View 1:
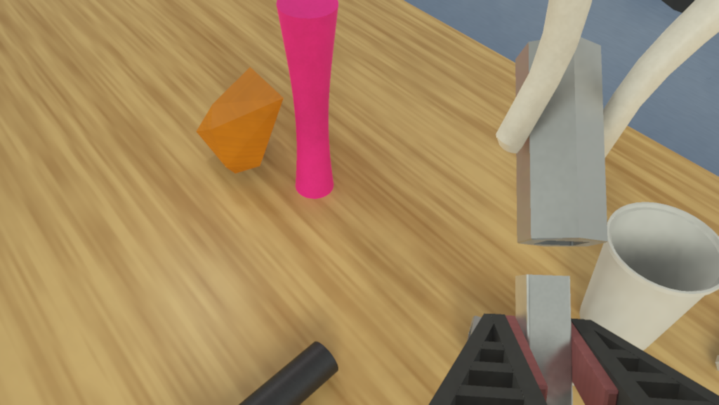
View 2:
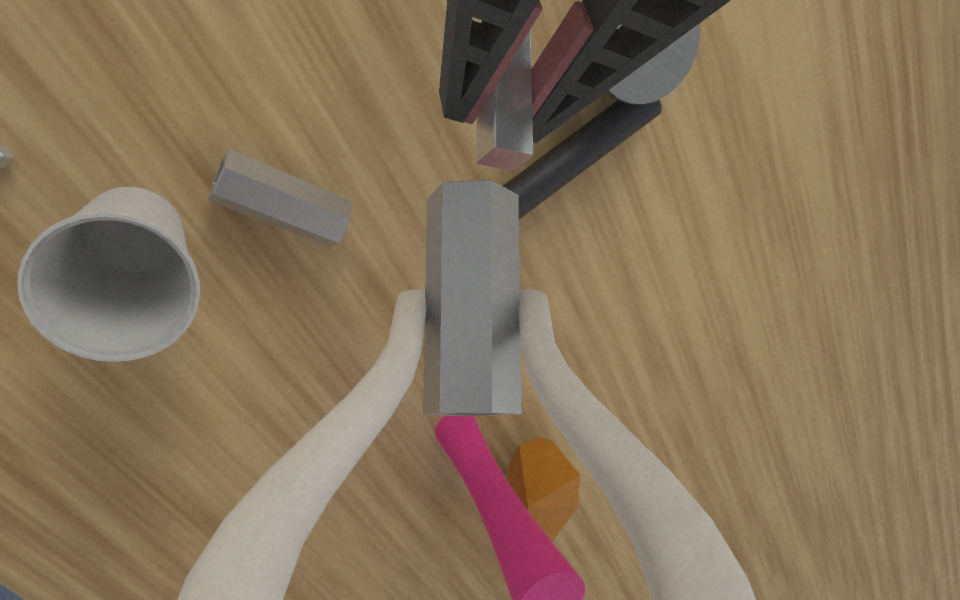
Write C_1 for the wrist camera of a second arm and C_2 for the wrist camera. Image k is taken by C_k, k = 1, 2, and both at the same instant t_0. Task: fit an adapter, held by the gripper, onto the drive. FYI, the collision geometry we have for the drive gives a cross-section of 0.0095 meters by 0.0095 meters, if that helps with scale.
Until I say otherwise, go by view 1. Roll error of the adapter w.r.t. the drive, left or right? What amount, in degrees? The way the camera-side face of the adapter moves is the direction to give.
Right, 2°
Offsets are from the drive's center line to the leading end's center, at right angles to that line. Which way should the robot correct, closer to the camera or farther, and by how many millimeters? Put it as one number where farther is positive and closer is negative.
-6 mm
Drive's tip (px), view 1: [541, 276]
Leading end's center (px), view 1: [560, 243]
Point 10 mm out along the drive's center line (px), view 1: [540, 231]
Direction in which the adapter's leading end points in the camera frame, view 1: [-0.04, 0.99, -0.16]
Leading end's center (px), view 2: [472, 195]
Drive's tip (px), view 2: [504, 159]
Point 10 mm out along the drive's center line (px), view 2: [504, 202]
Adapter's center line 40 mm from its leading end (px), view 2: [471, 380]
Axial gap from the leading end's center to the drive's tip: 8 mm
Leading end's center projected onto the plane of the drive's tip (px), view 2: [472, 161]
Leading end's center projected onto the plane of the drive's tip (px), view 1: [561, 277]
